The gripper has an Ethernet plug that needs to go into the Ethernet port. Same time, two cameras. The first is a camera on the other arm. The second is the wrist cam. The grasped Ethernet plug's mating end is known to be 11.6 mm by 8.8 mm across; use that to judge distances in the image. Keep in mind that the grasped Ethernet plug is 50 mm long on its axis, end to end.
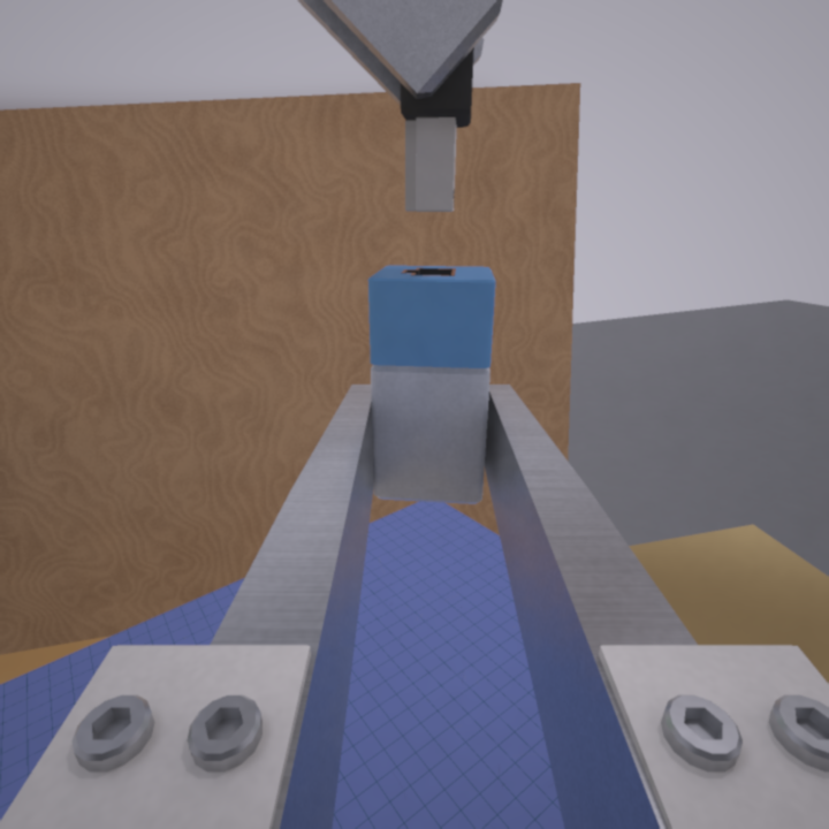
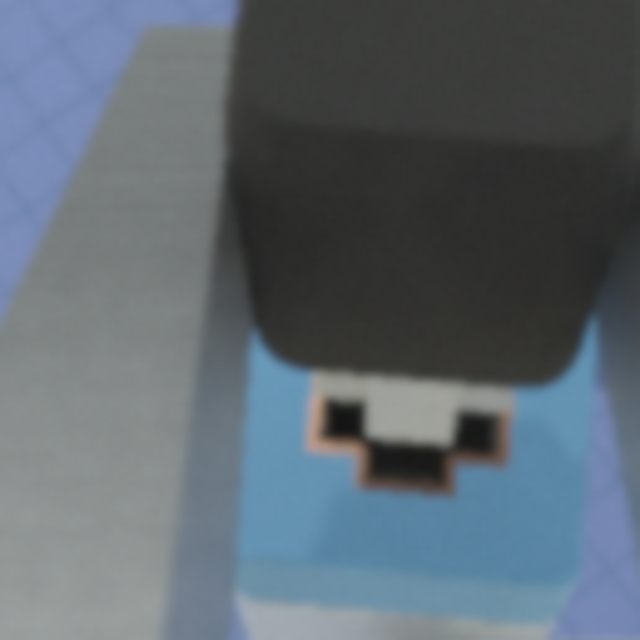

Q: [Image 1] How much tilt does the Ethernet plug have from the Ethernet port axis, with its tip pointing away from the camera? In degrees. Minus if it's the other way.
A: 0
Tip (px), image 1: (435, 211)
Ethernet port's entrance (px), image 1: (434, 271)
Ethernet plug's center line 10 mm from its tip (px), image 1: (436, 152)
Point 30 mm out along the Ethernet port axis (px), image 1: (437, 96)
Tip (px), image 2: (416, 353)
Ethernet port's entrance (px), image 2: (412, 398)
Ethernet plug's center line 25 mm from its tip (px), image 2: (427, 217)
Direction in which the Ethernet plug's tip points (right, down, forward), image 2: [-0.01, 0.34, 0.94]
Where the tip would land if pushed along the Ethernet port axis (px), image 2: (412, 398)
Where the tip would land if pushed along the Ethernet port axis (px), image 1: (434, 271)

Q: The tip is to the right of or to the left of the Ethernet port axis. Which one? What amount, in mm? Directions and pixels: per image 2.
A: 0.0 mm
